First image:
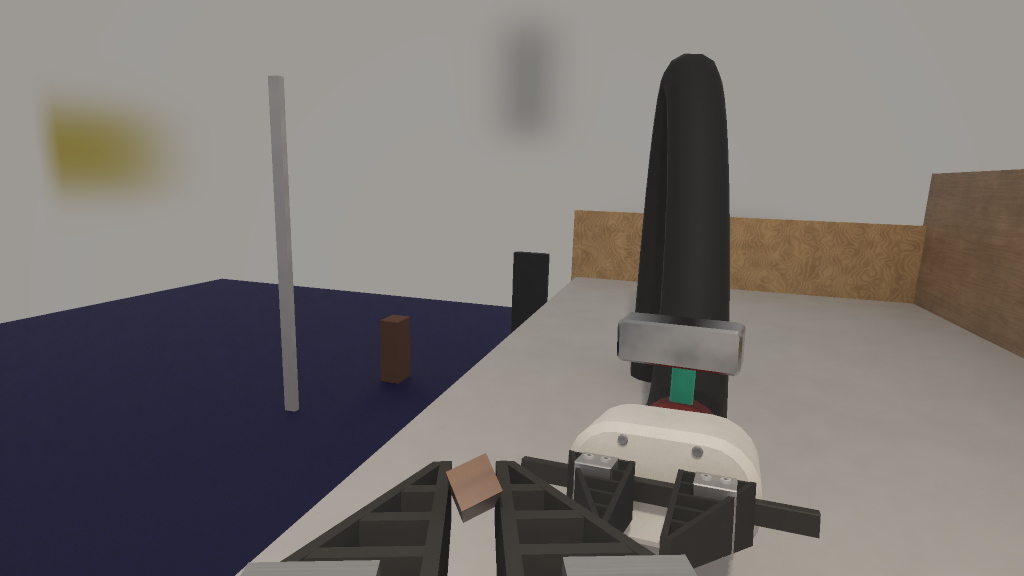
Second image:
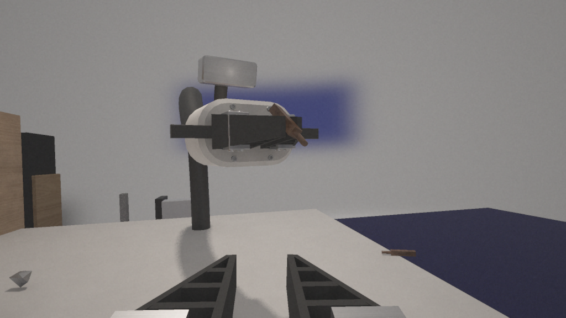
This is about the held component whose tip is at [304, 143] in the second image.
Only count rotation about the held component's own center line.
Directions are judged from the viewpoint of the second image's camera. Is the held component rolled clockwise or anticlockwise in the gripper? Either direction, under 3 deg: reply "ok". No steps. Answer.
clockwise

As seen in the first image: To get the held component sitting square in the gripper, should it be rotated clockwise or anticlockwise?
clockwise
